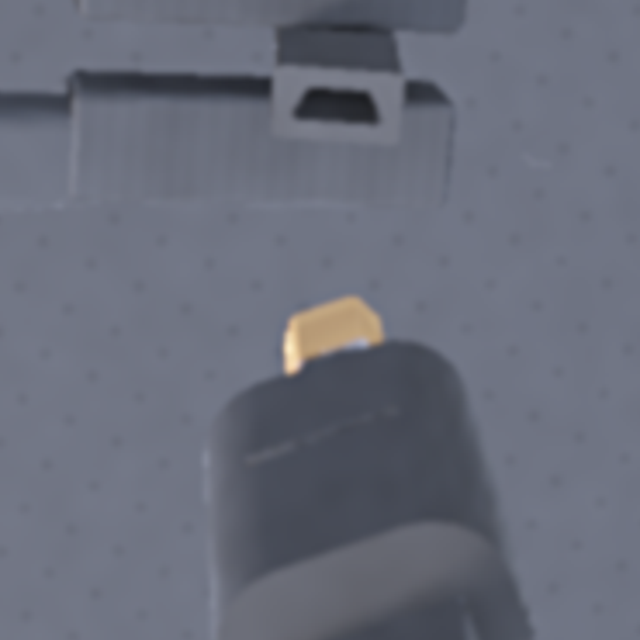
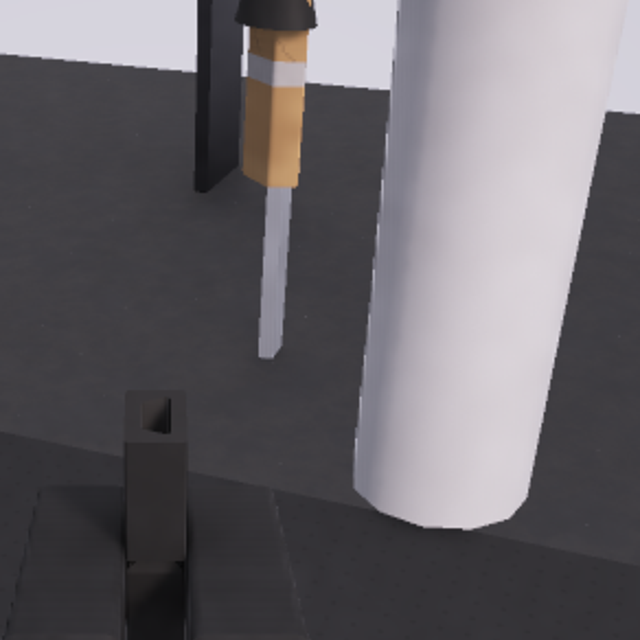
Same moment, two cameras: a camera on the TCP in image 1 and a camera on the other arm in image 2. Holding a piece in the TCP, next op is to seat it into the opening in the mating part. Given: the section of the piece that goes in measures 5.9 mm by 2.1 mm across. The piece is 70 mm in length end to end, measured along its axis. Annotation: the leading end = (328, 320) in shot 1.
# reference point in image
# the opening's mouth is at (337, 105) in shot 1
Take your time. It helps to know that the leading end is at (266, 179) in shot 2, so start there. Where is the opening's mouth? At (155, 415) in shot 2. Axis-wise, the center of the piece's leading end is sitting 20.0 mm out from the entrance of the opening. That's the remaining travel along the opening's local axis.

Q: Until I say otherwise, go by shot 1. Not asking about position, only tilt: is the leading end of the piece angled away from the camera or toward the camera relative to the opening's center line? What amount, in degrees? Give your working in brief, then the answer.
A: Leading end at (328, 320)
30 mm back along its center line: (364, 559)
If it were straight, that would be at (340, 553)
The difference has a component of 8.0 px away from the camera
At about 19.6 px/mm, that's 8.0 / 19.6 = 0.4 mm
Its rear end leans asin(0.4 / 30) = 1° that way, so its leading end points toward the camera
Answer: toward, 1°

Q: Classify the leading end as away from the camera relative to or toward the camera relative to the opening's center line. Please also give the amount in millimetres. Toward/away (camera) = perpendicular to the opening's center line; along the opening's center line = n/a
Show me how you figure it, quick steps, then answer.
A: Shot 1: leading end at (328, 320), opening at (337, 105)
Shot 2: leading end at (266, 179), opening at (155, 415)
Let g be the gap along the axis, d the offset away from shot 1's camera, and s the offset to the right in shot 1
s ≈ -1.5 mm
In shot 1 it looks 13.1 mm out along the axis: 0.27 g + 0.96 d + 0.02 s = 13.1
In shot 2 it looks 17.4 mm out along the axis: 0.88 g + 0.07 d + 0.48 s = 17.4
Solving: g = 19.9 mm, d = 8.1 mm
Answer: away, 8.1 mm

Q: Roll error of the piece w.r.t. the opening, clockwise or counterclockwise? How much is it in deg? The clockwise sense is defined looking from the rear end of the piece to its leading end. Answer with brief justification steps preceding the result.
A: Across its leading end, its midline runs from (283, 335) to (373, 304)
Matched to the opening, that would run from (281, 317) to (375, 322)
So it's rolled about 23° counterclockwise
Answer: counterclockwise, 23°

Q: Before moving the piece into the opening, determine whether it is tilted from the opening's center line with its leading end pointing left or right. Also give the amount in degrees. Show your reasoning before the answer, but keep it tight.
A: Leading end at (328, 320)
30 mm back along its center line: (364, 559)
If it were straight, that would be at (340, 553)
The difference has a component of 23.7 px right
At about 21.01 px/mm, that's 23.7 / 21.01 = 1.1 mm
Its rear end leans asin(1.1 / 30) = 2° that way, so its leading end points left
Answer: left, 2°

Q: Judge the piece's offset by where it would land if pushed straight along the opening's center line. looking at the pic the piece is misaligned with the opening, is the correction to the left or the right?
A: to the right

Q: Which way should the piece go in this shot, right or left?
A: It should go right.
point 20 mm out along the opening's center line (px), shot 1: (345, 193)
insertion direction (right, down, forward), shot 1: [-0.05, -0.16, 0.99]
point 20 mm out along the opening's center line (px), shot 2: (155, 177)
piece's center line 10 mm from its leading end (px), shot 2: (274, 34)
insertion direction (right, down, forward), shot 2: [0.00, 0.84, 0.55]
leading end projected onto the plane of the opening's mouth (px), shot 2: (253, 417)
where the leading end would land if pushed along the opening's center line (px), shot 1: (323, 216)
